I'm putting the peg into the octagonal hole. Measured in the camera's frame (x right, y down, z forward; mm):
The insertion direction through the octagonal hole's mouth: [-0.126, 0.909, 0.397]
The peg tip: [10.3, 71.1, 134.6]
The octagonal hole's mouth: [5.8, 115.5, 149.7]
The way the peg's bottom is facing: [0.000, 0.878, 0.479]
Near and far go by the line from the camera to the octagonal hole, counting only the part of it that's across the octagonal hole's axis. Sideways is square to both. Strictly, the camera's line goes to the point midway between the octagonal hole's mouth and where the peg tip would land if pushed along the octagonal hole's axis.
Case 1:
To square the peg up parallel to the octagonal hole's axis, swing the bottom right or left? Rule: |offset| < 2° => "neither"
left

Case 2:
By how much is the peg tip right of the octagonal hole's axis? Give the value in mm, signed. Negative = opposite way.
-2.4

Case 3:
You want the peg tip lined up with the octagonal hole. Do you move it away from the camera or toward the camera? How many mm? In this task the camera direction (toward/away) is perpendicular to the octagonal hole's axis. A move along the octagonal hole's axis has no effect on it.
3.5 mm toward

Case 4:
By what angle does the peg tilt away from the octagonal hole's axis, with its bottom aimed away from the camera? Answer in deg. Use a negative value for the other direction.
7
